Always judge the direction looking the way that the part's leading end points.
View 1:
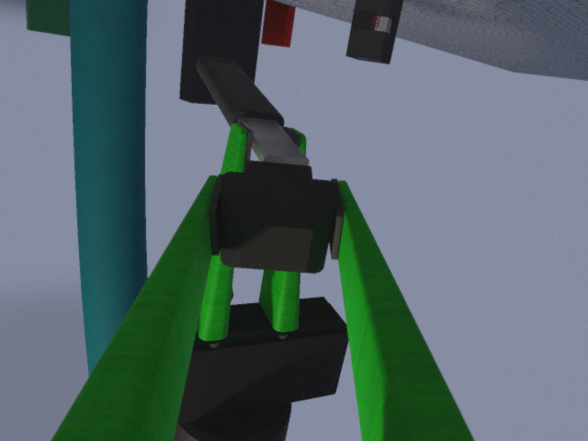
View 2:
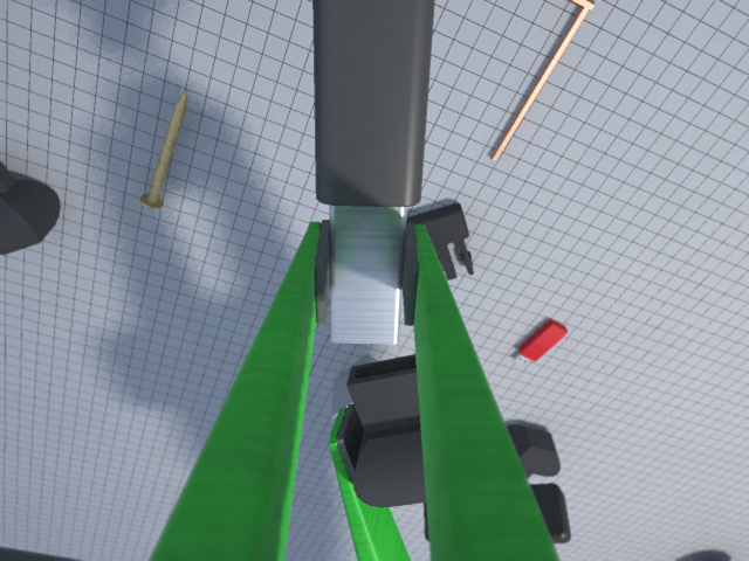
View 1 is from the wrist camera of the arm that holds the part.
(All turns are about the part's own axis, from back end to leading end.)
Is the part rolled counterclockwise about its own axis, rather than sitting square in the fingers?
No
